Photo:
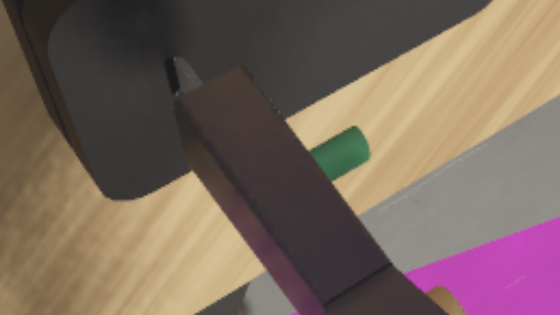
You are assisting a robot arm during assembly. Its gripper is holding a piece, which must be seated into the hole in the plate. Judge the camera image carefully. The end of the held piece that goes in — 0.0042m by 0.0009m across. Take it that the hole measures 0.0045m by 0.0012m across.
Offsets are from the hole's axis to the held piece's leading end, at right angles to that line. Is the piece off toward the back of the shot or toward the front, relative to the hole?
Toward the front
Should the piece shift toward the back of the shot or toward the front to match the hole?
Toward the back
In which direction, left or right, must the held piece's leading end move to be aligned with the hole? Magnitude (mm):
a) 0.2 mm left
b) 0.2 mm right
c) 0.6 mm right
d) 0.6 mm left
d
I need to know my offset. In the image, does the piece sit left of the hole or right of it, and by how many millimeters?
Right of it, 0.6 mm
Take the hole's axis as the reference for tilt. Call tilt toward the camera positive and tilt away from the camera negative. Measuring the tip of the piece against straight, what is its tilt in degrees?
+3°
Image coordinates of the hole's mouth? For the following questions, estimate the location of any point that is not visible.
(175, 75)
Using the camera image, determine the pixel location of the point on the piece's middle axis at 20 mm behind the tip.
(311, 245)
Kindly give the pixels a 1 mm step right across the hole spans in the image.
12.2
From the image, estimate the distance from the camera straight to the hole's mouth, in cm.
10.7 cm
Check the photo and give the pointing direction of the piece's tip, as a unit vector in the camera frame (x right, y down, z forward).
[-0.59, -0.66, 0.46]
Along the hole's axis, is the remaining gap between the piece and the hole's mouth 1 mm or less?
Yes
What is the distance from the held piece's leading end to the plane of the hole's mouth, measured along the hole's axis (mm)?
0.8 mm
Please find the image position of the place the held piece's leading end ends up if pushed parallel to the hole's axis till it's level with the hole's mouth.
(176, 64)
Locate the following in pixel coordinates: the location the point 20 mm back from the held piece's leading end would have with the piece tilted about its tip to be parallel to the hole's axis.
(311, 237)
